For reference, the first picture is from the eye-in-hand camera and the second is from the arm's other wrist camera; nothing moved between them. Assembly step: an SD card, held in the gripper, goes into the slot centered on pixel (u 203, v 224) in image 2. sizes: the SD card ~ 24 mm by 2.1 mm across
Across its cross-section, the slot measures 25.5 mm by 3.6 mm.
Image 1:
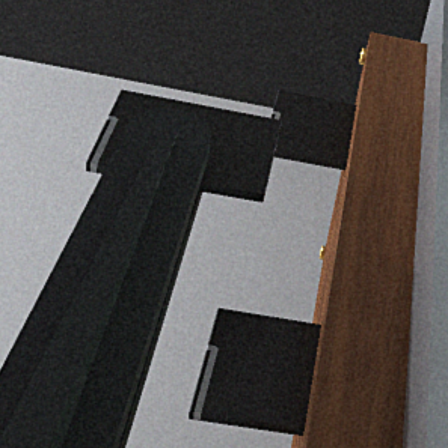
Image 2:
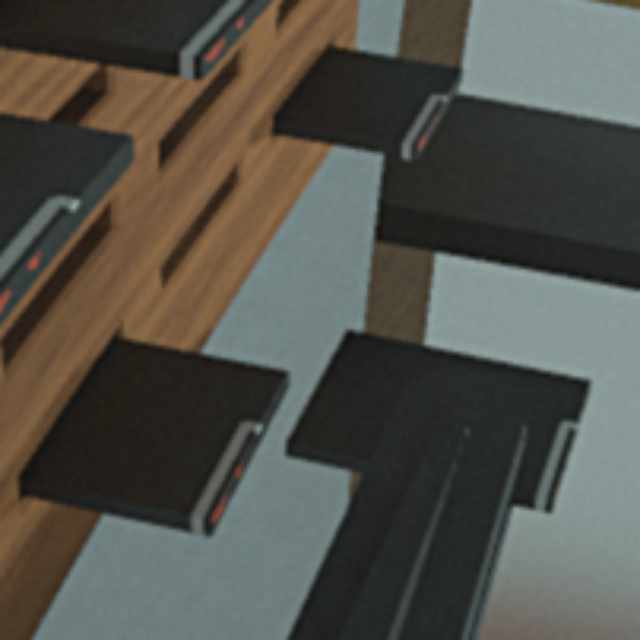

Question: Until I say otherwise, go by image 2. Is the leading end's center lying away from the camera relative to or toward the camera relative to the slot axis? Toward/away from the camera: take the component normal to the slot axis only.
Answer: Away
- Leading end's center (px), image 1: (273, 159)
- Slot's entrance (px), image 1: (334, 239)
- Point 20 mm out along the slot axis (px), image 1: (238, 222)
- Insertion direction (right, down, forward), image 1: [0.97, 0.19, 0.14]
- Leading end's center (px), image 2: (316, 389)
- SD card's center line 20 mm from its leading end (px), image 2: (475, 423)
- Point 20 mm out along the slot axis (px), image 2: (365, 255)
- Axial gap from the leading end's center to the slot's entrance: 14.9 mm
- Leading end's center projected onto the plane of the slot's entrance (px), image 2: (201, 366)
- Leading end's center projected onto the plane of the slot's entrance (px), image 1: (349, 173)

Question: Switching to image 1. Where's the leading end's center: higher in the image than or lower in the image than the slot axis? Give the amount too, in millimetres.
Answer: 13.7 mm higher

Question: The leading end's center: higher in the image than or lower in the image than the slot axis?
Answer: Higher
